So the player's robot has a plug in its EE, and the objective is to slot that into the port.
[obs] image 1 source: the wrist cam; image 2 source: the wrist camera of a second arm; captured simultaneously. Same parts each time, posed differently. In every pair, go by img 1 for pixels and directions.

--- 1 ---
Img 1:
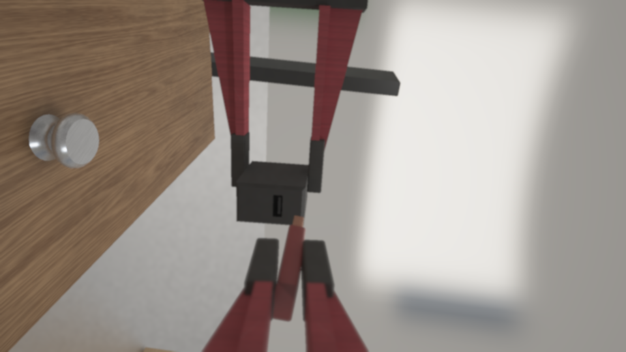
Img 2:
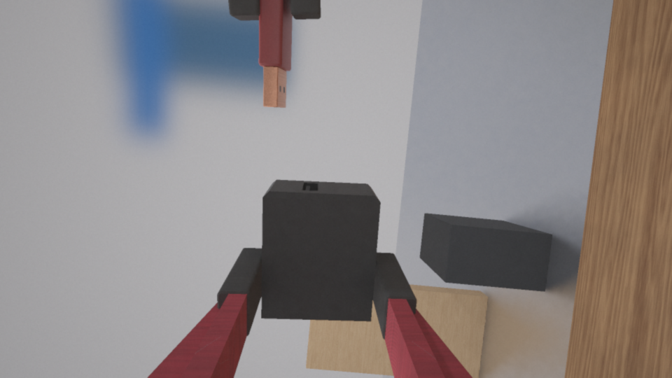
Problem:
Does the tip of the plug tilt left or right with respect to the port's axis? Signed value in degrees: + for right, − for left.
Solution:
0
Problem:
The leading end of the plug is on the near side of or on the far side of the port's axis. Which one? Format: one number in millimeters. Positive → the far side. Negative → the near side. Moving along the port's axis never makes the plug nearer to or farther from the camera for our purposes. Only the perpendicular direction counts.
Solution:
-3.6
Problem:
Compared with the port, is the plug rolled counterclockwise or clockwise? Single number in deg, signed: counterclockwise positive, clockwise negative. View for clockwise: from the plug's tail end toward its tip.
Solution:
-7

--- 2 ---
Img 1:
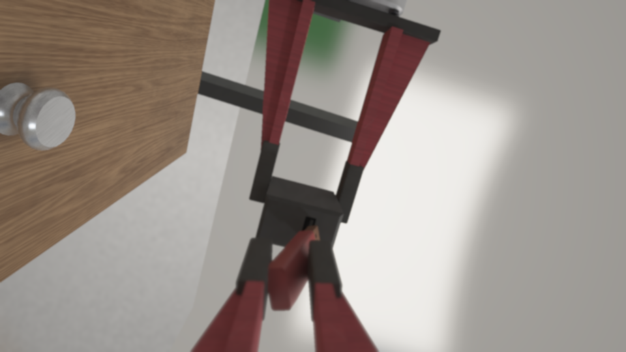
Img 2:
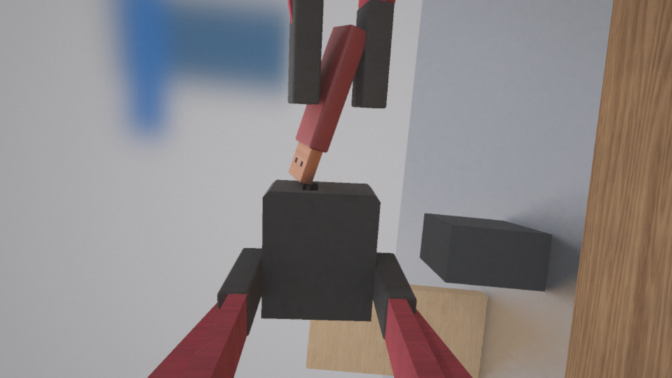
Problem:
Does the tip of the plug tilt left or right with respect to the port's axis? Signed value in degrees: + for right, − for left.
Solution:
16
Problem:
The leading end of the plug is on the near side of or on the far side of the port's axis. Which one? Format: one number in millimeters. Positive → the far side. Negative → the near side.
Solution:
3.7
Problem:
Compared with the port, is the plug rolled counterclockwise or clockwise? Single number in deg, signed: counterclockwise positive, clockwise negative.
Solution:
25

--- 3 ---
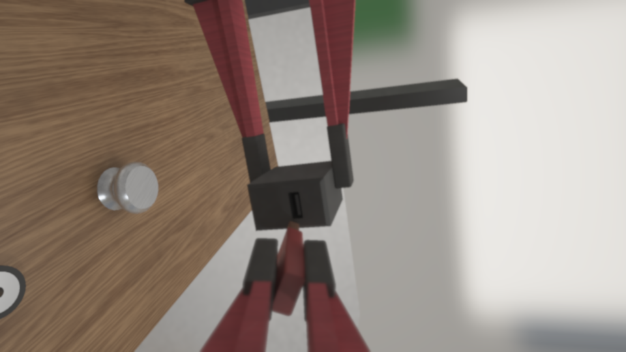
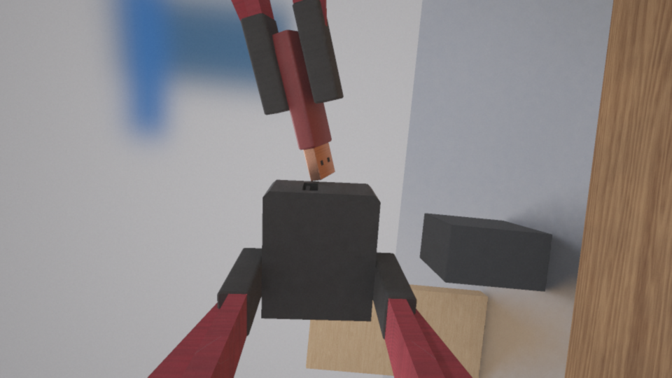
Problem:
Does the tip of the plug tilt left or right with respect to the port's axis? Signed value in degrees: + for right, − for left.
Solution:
-15
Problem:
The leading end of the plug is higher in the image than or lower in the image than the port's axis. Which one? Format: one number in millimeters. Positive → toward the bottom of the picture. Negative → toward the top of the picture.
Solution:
13.6
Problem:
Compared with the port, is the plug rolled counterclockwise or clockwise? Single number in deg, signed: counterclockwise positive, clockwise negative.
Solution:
-29

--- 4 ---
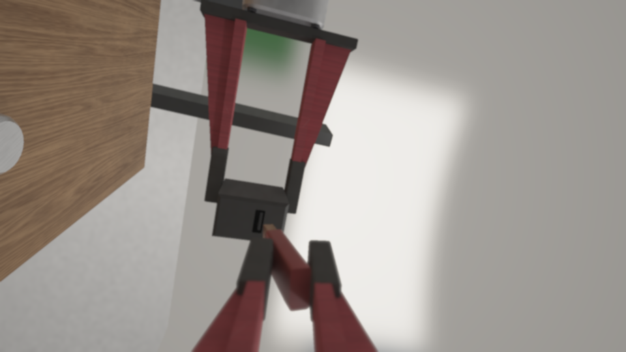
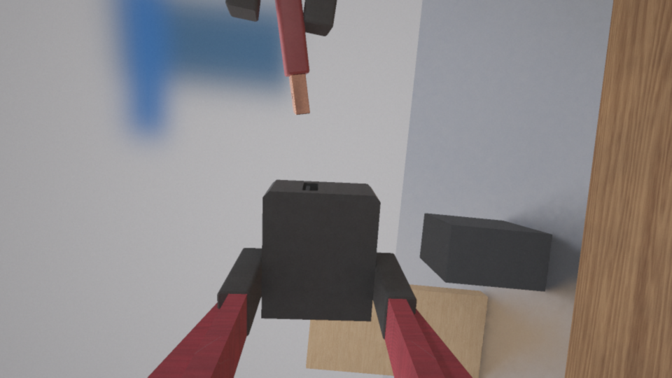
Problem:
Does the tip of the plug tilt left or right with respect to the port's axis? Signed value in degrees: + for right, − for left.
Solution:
-9
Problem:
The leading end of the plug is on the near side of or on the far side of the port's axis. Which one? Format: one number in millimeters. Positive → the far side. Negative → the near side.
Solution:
-0.3
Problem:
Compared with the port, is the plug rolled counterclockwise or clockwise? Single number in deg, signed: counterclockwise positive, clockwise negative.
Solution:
8

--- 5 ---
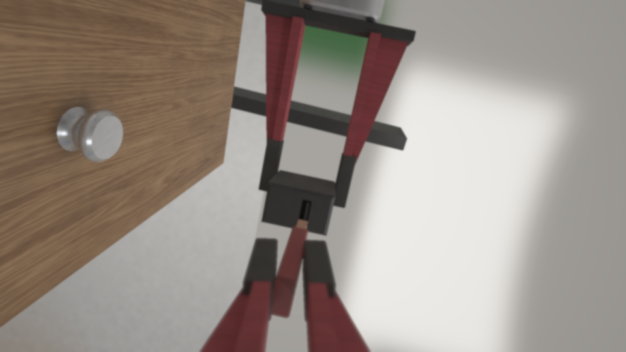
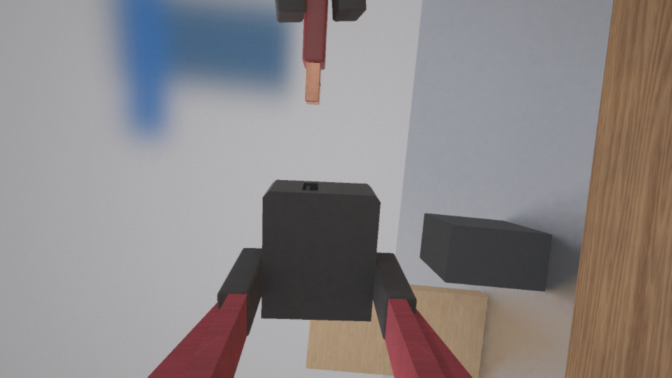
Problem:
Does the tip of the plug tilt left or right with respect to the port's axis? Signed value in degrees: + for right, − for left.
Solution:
0
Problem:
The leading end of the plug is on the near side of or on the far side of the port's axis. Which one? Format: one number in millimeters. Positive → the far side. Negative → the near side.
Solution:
1.7
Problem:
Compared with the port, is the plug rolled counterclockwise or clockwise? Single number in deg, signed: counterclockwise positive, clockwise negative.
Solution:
-1

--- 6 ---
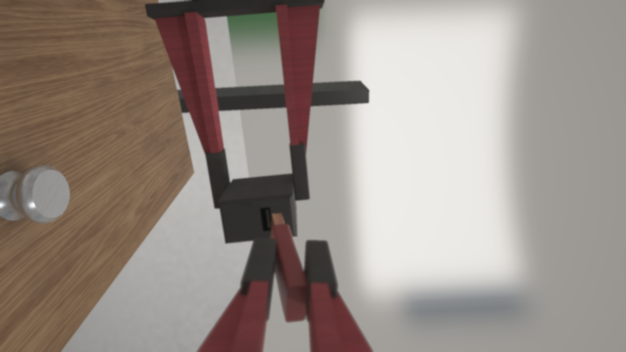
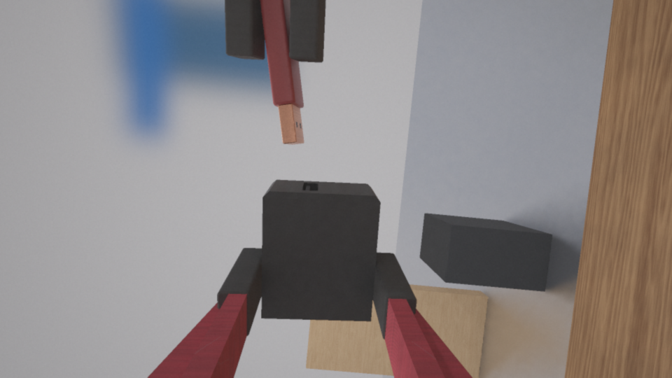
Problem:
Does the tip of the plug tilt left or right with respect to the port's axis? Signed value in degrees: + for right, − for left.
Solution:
-11
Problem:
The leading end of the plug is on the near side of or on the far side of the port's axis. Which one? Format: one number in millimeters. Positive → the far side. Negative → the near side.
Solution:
-3.9
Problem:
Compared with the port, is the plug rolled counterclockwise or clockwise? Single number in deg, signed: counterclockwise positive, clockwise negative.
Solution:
-9
